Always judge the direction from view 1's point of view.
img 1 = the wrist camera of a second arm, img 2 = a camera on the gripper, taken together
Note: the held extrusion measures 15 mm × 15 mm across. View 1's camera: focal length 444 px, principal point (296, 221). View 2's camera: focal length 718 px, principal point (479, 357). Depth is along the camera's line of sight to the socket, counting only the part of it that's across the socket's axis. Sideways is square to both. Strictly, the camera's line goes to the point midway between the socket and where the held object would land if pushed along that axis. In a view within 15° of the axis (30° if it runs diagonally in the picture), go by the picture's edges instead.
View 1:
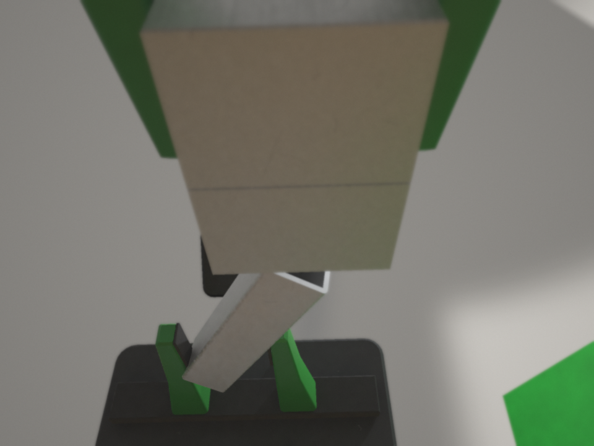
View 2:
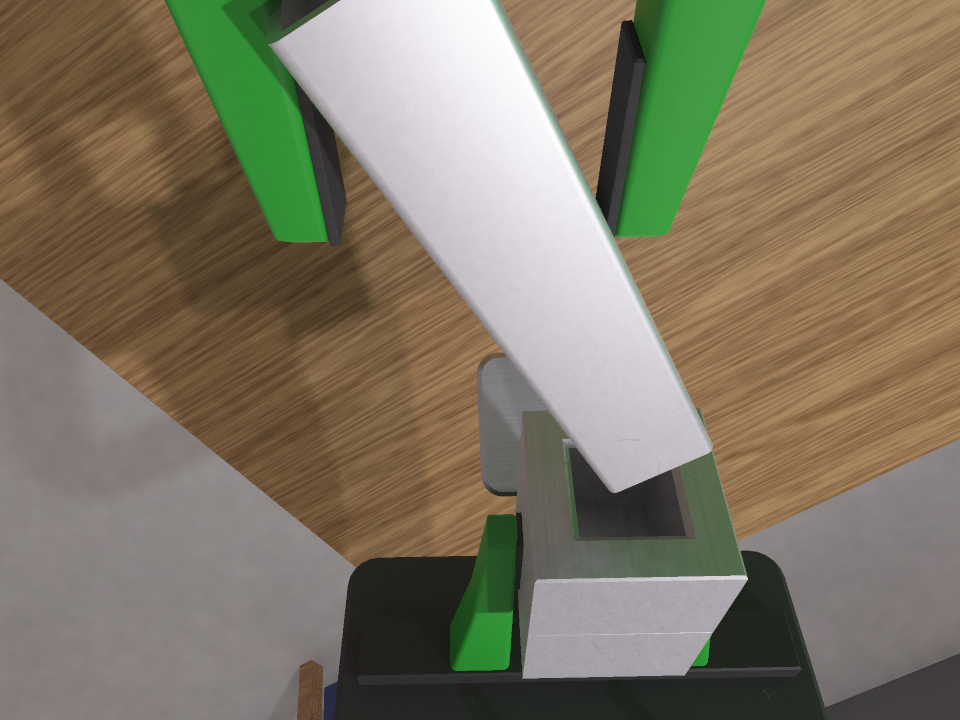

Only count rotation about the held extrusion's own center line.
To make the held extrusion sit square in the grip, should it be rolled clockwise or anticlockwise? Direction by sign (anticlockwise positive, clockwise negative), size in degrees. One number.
11
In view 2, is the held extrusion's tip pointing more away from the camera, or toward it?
away
